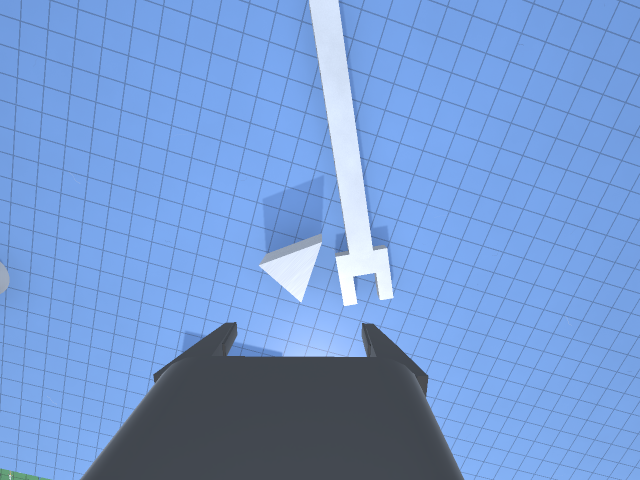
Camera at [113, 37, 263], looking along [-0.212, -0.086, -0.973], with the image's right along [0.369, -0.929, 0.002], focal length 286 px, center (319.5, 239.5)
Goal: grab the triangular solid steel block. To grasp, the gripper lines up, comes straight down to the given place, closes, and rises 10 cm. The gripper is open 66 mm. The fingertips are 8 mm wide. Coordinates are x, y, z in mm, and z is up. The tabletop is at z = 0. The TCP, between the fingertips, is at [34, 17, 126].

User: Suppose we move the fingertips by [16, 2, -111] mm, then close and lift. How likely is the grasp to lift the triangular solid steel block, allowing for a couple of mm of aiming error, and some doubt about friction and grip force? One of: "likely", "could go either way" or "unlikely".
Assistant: could go either way

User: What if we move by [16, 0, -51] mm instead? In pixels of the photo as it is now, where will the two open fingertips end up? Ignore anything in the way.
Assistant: [264, 270] and [360, 270]

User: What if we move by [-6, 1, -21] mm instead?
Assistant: [241, 316] and [350, 317]

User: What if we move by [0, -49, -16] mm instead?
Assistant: [323, 341] and [433, 342]

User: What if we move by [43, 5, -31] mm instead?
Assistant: [265, 237] and [375, 238]

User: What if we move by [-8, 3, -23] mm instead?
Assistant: [238, 318] and [345, 319]

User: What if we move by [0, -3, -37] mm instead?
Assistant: [258, 300] and [358, 300]

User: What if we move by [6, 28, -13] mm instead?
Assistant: [199, 290] and [317, 291]

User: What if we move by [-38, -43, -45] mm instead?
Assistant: [294, 359] and [385, 359]
